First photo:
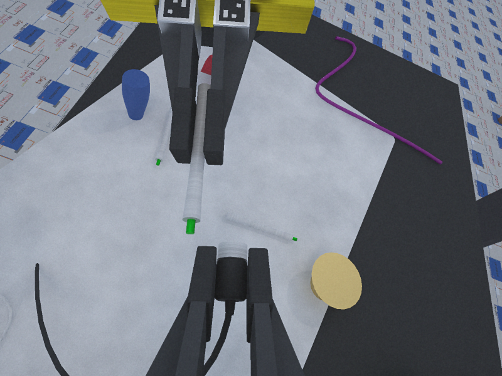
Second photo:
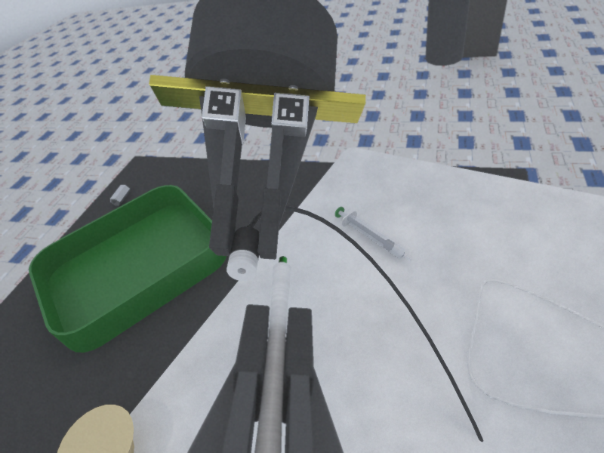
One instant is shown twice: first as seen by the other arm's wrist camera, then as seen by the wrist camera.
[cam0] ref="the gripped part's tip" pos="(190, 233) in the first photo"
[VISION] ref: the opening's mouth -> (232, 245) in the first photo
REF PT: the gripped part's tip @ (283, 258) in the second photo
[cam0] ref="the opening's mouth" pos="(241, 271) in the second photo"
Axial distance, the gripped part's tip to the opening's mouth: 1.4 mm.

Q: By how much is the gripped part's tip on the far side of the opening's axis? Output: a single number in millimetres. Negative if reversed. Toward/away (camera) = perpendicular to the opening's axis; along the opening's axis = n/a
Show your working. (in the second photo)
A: The second photo: tip at (283, 258), opening at (241, 271)
The first photo: tip at (190, 233), opening at (232, 245)
Let g be the gap along the axis, d the offset away from the second photo's camera, and s the offset to the right in the second photo
s ≈ 17.6 mm
In the second photo it looks -8.1 mm out along the axis: 0.75 g + 0.66 d - 0.04 s = -8.1
In the first photo it looks 4.5 mm out along the axis: 0.96 g - 0.27 d - 0.02 s = 4.5
Solving: g = 1.4 mm, d = -12.8 mm
Answer: -12.8
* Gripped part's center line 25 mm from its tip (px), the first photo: (195, 180)
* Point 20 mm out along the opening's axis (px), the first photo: (234, 205)
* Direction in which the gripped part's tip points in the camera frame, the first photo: [-0.02, 0.91, -0.42]
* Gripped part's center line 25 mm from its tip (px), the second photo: (279, 304)
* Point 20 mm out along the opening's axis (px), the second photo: (235, 306)
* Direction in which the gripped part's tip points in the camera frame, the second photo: [0.02, -0.65, 0.76]
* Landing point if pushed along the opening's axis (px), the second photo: (283, 256)
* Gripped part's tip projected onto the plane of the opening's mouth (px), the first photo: (189, 236)
